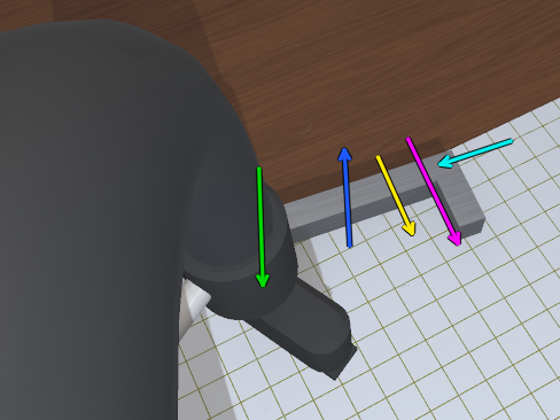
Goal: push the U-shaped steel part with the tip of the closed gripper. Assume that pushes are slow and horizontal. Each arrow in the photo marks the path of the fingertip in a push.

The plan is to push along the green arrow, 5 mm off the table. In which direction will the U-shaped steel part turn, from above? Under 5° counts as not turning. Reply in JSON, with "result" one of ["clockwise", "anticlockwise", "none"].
{"result": "anticlockwise"}
